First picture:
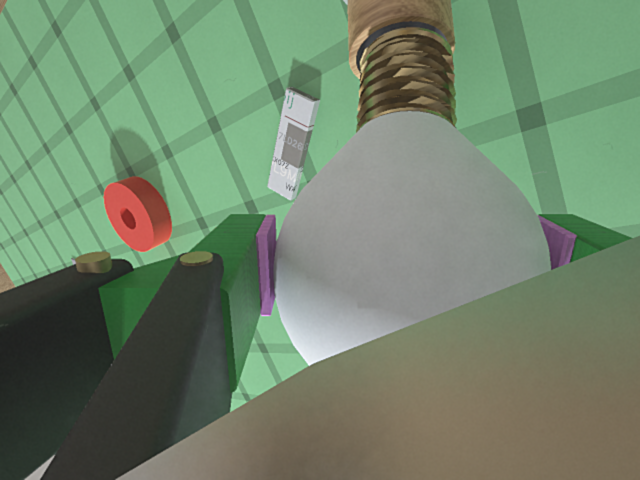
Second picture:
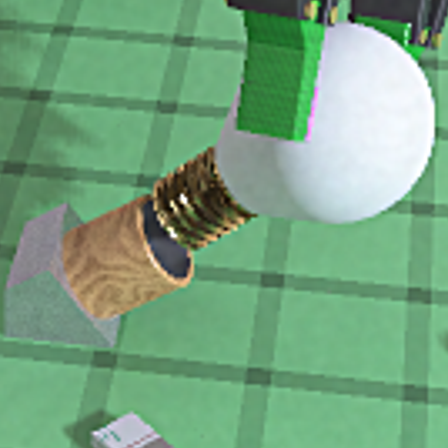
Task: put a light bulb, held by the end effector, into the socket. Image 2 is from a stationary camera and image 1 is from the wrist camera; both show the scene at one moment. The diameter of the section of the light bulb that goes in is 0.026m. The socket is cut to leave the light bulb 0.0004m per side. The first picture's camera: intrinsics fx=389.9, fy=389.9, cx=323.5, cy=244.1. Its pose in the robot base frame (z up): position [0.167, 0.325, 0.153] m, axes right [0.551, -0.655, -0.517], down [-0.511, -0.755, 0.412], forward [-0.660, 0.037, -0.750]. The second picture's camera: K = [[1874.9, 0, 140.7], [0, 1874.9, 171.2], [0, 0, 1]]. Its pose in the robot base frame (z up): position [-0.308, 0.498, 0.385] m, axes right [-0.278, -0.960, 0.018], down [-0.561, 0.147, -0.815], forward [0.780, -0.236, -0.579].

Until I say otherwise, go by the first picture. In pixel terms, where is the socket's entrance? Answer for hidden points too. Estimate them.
[400, 57]

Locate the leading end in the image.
[406, 63]

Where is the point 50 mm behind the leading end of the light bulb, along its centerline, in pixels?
[403, 230]

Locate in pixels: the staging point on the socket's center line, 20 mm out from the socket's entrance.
[404, 117]

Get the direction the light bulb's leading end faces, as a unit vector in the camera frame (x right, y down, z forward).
[0.08, -0.95, 0.31]

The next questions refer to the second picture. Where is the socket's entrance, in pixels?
[166, 239]

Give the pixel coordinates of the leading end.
[177, 215]

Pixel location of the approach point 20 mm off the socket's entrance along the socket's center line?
[220, 214]

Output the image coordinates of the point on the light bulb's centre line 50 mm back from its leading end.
[305, 139]

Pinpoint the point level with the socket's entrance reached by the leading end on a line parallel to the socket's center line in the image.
[160, 223]

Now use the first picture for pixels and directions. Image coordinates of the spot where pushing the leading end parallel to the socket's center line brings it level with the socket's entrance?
[404, 43]

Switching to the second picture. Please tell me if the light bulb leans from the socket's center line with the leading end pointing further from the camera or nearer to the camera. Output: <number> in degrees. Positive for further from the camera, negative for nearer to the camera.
4.1

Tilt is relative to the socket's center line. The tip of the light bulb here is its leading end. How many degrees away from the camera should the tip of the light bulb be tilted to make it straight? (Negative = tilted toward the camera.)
-4.1°

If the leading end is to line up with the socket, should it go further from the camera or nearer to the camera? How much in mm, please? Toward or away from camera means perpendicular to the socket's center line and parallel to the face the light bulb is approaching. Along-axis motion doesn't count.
nearer, 1.0 mm

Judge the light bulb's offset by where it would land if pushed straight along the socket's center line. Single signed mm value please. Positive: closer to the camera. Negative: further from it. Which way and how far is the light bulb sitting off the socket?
-1.0

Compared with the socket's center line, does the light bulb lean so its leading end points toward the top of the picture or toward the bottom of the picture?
down

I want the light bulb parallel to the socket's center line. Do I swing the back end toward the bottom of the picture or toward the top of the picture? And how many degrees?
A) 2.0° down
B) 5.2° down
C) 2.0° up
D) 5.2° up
B

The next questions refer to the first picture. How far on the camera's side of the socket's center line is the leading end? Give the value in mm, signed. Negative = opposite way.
5.3

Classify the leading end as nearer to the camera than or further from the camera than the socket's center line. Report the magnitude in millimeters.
nearer, 5.3 mm
